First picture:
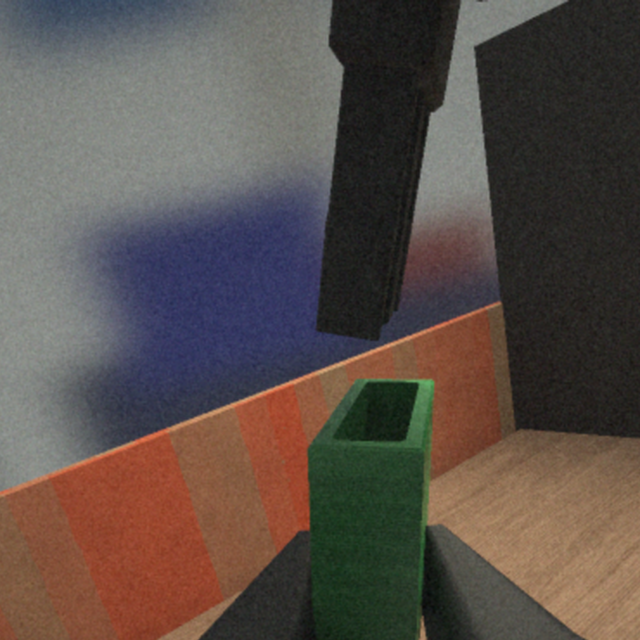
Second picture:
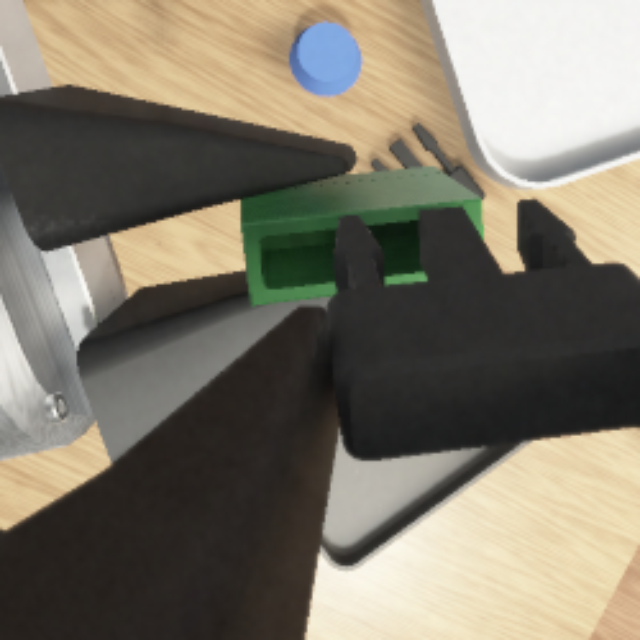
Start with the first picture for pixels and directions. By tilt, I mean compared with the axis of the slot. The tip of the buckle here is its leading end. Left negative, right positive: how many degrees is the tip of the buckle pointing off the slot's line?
-8°

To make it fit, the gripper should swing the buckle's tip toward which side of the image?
Right

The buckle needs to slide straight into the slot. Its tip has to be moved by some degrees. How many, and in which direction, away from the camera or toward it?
3 degrees, toward the camera.

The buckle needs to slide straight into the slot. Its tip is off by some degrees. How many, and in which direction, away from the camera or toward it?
3 degrees, away from the camera.

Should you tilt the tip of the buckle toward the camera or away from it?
toward

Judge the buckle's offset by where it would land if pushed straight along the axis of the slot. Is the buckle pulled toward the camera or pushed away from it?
pushed

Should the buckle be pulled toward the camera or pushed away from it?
pulled

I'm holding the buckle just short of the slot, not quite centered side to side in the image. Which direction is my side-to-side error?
Leftward.

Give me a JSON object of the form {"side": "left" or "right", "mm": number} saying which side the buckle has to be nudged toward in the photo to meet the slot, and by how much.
{"side": "right", "mm": 2.9}

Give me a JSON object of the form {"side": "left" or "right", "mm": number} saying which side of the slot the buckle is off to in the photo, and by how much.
{"side": "left", "mm": 2.9}
